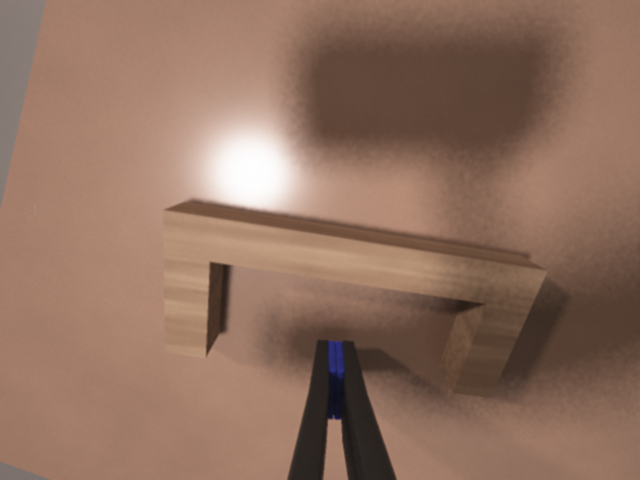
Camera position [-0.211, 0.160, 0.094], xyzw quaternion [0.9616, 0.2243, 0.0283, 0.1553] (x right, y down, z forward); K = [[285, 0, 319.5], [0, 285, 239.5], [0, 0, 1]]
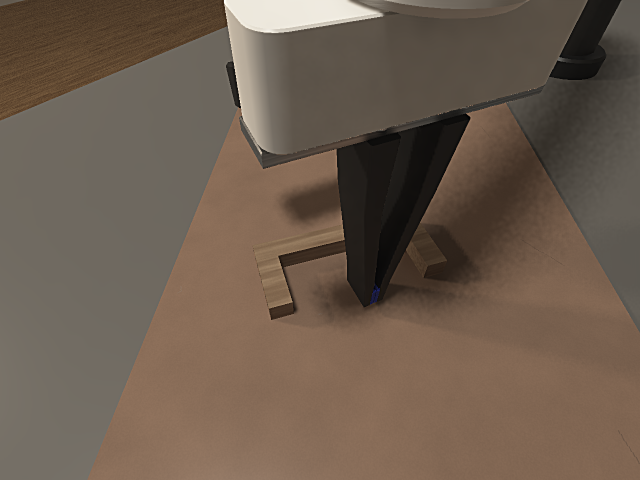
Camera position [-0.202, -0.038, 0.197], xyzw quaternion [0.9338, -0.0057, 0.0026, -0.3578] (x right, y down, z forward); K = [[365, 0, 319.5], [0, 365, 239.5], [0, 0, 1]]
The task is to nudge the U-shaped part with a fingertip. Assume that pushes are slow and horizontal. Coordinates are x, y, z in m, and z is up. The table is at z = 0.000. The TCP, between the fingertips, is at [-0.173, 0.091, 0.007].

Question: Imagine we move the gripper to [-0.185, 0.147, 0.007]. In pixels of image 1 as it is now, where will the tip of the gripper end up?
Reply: [380, 221]

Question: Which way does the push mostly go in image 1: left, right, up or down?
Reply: up

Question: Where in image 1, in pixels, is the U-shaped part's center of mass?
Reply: [347, 281]

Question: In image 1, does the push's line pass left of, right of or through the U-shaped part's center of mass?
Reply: Right of it

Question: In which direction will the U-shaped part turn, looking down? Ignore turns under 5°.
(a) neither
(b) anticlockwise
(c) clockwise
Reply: b

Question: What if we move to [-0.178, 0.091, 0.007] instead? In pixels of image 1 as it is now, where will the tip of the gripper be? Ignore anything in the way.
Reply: [322, 359]

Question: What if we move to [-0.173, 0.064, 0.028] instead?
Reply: [299, 470]

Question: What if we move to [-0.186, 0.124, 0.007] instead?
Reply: [343, 279]

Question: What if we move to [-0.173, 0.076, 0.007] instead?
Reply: [316, 392]
